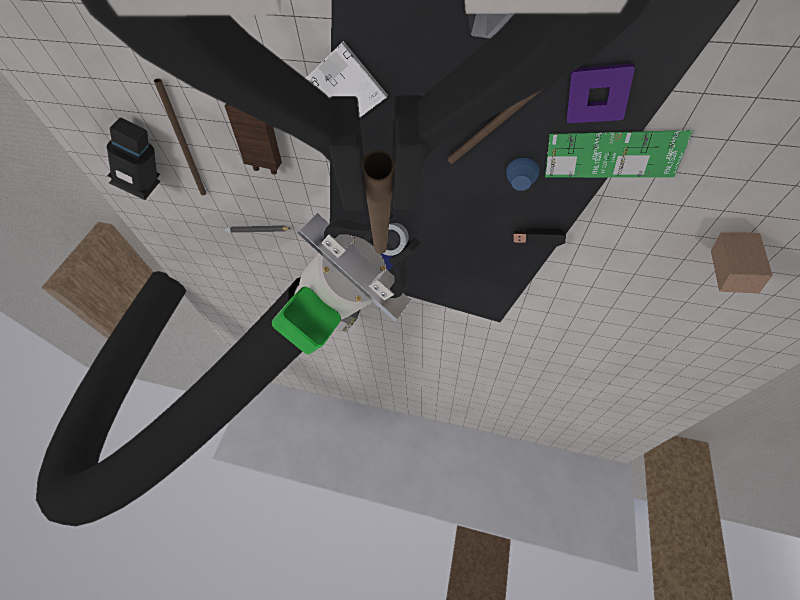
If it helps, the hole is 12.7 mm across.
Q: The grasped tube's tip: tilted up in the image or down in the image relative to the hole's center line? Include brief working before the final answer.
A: Tip at [380, 247]
50 mm back along its center line: [380, 232]
If it were straight, that would be at [366, 257]
The difference has a component of 25.1 px up in the image
At about 2.46 px/mm, that's 25.1 / 2.46 = 10.2 mm
Its tail end leans asin(10.2 / 50) = 12° that way, so its tip points down in the image
So: Down
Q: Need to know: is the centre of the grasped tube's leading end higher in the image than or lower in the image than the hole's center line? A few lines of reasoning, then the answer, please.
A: Tip at [380, 247], hole at [390, 240]
Gap along the axis ≈ 34.4 mm
Pushed straight in, it lands at [387, 243]
Its miss has a component of 3.0 px down in the image
Scale that way ≈ 1.67 px/mm
Offset = 3.0 / 1.67 = 1.8 mm
So: Lower
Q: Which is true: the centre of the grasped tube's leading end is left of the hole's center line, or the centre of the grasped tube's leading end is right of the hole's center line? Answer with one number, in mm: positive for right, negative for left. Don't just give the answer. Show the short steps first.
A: Tip at [380, 247], hole at [390, 240]
Gap along the axis ≈ 34.4 mm
Pushed straight in, it lands at [387, 243]
Its miss has a component of 3.2 px left
Scale that way ≈ 1.65 px/mm
Offset = 3.2 / 1.65 = 1.9 mm
So: -1.9
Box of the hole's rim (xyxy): [379, 229, 400, 250]
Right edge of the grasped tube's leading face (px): [386, 247]
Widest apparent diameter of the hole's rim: 21 px
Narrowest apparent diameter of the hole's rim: 21 px
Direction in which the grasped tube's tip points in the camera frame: [-0.03, 0.00, 1.00]
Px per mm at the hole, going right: 1.7
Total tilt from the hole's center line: 13°
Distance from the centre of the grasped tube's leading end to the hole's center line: 2.7 mm
